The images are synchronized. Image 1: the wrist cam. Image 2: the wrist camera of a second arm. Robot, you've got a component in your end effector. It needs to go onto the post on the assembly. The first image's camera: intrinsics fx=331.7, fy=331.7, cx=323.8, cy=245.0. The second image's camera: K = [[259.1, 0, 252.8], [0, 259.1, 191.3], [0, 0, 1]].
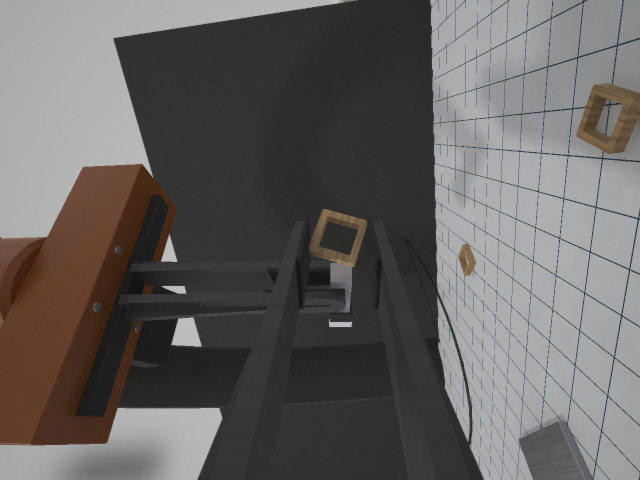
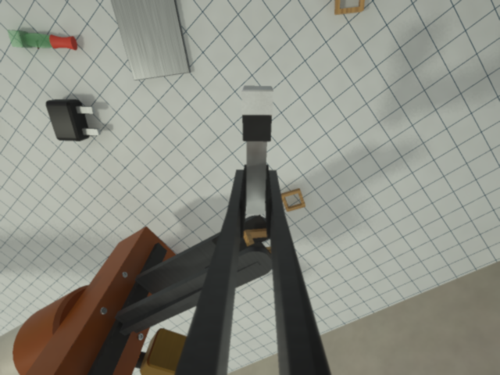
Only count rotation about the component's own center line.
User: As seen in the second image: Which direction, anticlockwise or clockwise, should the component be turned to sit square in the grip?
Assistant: clockwise
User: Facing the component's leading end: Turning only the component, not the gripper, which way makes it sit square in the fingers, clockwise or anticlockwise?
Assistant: clockwise
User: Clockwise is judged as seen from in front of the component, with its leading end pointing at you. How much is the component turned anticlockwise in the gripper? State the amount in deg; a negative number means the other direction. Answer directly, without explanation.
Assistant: 18
